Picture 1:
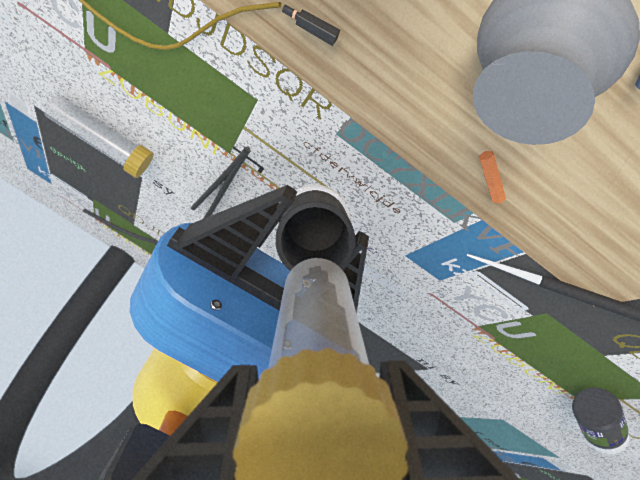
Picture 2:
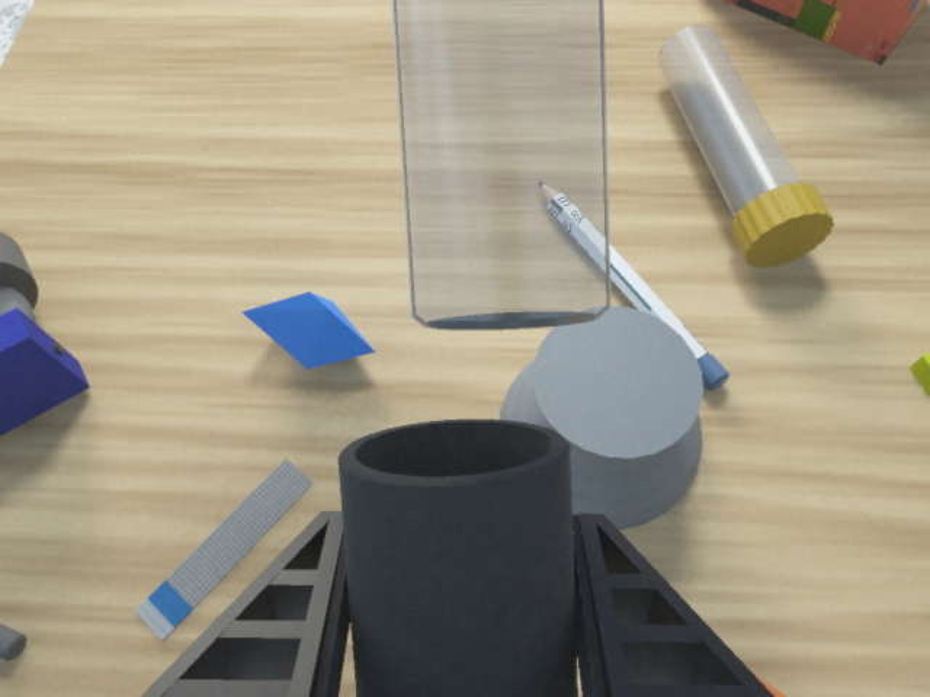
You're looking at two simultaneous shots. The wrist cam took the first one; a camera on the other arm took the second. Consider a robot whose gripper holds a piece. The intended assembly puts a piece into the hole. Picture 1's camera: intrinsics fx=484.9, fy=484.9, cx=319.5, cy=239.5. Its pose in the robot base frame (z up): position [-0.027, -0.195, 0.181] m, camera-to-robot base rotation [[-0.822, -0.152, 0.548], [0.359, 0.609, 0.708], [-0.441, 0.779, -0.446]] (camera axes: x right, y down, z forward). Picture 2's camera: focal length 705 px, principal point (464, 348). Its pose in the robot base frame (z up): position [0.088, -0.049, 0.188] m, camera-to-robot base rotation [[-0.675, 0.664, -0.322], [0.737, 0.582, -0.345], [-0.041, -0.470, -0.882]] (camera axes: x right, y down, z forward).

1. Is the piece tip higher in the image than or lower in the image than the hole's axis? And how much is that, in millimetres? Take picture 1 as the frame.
12.5 mm lower
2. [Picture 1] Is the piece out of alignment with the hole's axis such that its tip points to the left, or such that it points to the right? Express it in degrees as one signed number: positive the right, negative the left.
0
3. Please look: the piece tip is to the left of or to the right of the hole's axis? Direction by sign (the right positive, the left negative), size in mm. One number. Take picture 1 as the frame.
0.3
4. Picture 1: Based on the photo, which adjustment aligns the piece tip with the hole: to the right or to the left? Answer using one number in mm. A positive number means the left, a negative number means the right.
0.3
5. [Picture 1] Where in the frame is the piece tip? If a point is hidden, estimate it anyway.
(316, 288)
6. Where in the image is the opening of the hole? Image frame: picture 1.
(315, 241)
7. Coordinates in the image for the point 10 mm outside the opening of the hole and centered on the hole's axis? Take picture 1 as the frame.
(315, 247)
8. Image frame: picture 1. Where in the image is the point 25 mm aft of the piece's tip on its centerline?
(317, 315)
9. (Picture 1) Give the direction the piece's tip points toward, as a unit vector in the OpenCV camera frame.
[-0.01, -0.20, 0.98]
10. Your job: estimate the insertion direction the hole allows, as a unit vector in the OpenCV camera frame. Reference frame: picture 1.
[-0.01, -0.20, 0.98]
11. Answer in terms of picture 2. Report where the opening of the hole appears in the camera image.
(453, 445)
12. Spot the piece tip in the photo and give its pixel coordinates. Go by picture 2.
(510, 319)
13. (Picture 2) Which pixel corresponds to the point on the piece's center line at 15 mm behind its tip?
(504, 175)
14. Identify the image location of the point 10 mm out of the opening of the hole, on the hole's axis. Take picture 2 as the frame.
(449, 365)
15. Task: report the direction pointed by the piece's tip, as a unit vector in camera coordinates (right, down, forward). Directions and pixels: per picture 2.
[0.05, 0.99, 0.13]
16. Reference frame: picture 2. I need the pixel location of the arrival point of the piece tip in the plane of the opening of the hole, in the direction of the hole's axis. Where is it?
(516, 467)
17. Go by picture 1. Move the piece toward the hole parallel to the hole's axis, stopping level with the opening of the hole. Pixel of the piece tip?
(316, 275)
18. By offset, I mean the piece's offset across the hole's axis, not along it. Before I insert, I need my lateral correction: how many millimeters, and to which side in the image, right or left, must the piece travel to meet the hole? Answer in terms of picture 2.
7.2 mm, left
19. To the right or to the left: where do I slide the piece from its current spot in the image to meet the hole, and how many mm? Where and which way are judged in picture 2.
To the left, 7.2 mm
